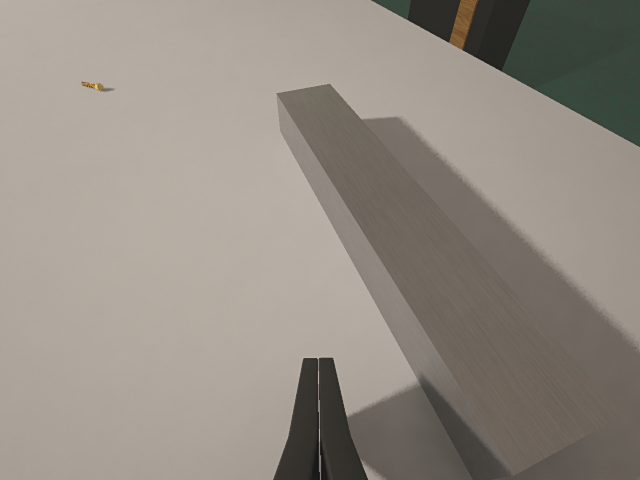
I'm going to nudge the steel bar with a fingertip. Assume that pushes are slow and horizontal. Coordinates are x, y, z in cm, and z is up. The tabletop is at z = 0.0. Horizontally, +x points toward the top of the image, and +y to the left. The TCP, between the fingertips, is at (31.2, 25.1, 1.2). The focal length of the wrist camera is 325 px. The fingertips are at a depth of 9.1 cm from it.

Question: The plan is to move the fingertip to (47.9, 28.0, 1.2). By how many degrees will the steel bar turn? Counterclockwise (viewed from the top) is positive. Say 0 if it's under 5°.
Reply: 0

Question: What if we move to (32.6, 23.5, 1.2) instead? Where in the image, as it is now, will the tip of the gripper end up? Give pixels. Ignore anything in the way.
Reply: (369, 345)

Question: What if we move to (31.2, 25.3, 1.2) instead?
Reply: (308, 393)

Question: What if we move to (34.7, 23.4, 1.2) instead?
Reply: (366, 287)

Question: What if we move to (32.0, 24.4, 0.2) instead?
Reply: (338, 376)
